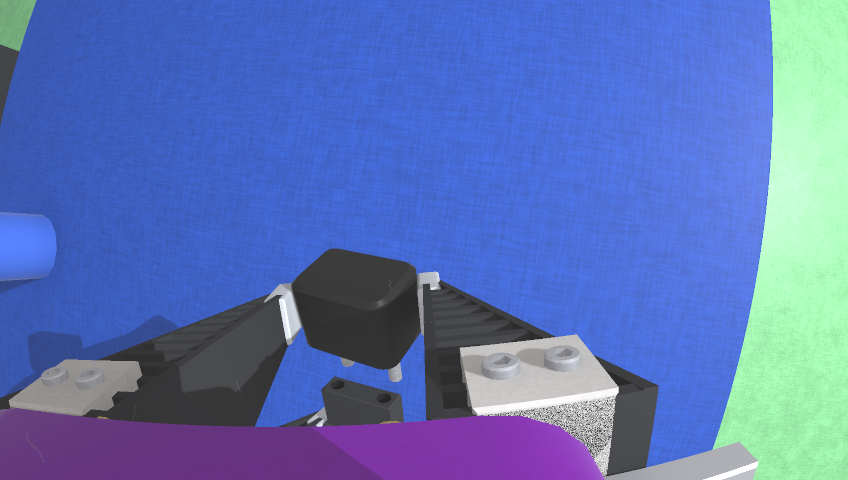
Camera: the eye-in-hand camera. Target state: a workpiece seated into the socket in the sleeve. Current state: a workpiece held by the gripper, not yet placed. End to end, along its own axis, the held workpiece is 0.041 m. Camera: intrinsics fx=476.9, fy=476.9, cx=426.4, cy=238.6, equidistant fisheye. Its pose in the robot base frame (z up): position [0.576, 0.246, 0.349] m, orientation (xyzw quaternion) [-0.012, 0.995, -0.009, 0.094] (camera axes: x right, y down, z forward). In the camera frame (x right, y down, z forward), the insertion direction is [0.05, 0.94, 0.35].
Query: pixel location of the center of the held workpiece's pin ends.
[371, 370]
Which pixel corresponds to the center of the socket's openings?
[360, 391]
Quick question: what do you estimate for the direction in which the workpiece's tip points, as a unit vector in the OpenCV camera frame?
[0.07, 0.86, 0.50]
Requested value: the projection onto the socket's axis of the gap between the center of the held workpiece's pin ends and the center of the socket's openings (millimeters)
8.1 mm
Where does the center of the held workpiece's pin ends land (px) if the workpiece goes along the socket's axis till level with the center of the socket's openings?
[374, 389]
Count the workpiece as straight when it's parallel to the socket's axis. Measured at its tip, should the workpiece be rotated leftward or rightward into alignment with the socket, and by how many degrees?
Leftward, 3°
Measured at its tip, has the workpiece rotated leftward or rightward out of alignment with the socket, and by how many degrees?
Rightward, 3°
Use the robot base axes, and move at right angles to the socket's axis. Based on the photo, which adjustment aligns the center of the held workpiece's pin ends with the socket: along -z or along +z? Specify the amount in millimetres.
+z, 2.0 mm
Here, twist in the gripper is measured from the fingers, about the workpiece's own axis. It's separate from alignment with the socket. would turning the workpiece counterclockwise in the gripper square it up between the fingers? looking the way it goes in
yes
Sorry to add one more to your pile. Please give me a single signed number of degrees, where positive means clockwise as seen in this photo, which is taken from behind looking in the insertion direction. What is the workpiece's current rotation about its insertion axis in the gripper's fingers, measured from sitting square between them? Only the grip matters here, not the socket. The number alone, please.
27
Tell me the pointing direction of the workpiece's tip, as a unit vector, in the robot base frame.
[0.00, 0.85, -0.52]
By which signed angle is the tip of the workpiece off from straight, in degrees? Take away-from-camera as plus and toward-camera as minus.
+9°
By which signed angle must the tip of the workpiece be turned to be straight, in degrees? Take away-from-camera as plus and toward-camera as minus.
-9°
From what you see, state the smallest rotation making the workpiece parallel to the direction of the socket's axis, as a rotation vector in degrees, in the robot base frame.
[9, 0, 0]
